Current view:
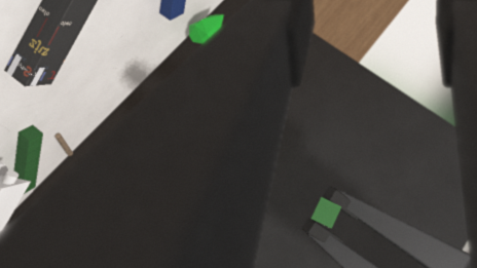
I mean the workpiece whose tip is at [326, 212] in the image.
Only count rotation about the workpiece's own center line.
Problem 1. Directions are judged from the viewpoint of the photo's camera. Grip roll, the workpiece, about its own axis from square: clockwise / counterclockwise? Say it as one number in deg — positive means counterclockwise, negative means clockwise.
+8

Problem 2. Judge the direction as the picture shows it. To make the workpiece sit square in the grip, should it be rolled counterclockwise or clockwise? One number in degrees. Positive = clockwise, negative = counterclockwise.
+8
